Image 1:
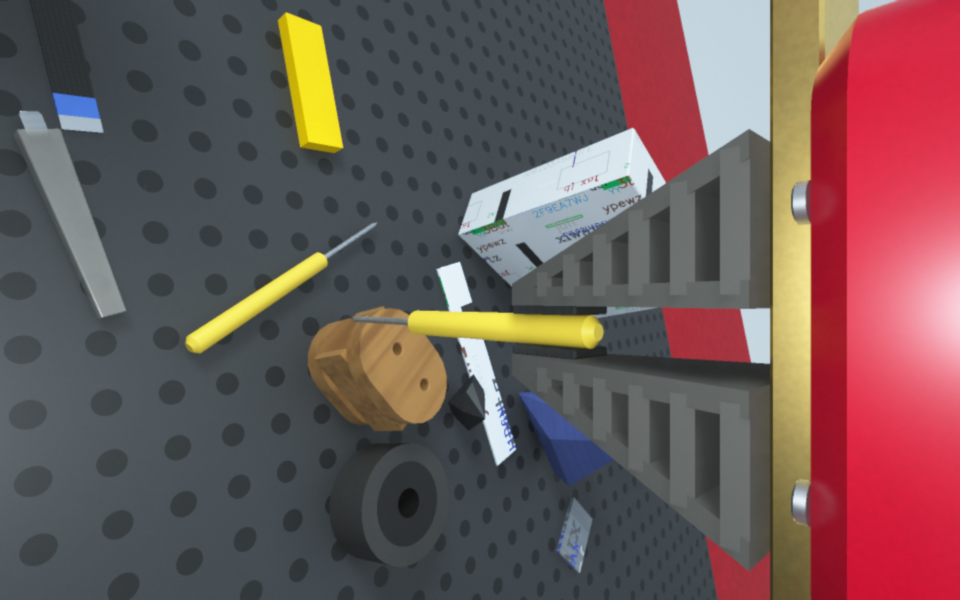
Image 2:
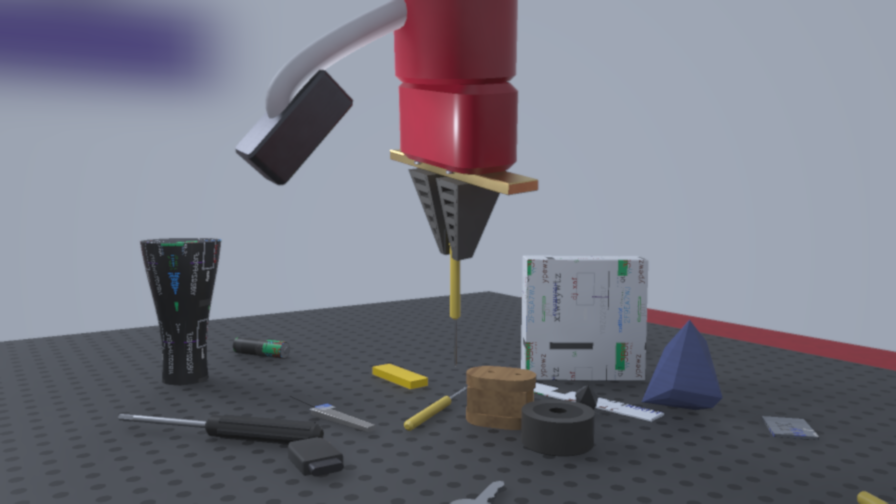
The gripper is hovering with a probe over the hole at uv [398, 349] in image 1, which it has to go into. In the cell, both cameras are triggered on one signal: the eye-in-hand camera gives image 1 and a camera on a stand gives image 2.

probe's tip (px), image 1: (352, 319)
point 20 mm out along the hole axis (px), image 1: (439, 341)
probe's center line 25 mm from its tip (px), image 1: (397, 321)
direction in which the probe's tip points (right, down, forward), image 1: [-0.68, 0.00, 0.73]
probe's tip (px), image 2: (455, 367)
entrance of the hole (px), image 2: (491, 371)
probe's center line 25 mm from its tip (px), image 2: (455, 330)
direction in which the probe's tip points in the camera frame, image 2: [0.01, 0.95, 0.30]
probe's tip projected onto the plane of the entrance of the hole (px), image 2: (455, 372)
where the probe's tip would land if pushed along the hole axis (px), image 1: (345, 320)
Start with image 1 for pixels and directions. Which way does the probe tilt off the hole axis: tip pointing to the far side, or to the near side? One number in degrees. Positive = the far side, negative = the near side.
8.6
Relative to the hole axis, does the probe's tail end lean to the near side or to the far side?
near side
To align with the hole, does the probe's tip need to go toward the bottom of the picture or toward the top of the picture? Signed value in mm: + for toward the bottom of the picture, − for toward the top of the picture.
13
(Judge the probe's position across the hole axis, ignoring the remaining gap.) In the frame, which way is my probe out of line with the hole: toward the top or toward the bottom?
top
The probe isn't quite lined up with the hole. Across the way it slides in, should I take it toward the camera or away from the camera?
away
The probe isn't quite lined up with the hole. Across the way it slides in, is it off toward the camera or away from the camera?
toward
